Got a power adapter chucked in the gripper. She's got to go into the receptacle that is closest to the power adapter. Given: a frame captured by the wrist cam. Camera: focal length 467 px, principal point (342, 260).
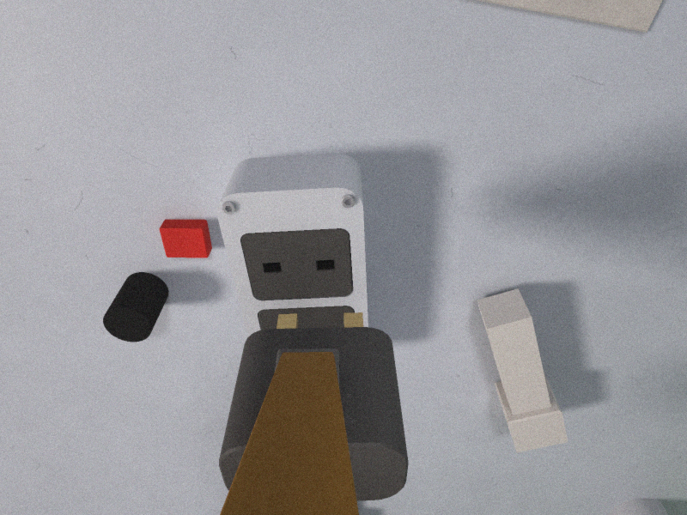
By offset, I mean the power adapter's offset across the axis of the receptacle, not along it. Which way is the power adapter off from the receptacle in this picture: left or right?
right
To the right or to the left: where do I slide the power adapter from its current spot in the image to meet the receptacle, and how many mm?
To the left, 9.8 mm
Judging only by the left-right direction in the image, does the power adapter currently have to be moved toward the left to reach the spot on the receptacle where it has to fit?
Yes
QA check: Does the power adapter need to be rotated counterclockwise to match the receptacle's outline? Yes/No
Yes
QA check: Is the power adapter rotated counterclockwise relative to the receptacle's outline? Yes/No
No
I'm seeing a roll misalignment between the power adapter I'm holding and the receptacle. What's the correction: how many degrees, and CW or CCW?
3° CCW
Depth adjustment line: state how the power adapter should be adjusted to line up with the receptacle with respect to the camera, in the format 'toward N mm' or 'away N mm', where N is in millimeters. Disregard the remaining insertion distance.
away 6.8 mm
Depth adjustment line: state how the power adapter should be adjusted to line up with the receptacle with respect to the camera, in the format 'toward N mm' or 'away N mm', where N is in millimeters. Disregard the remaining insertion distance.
away 6.8 mm
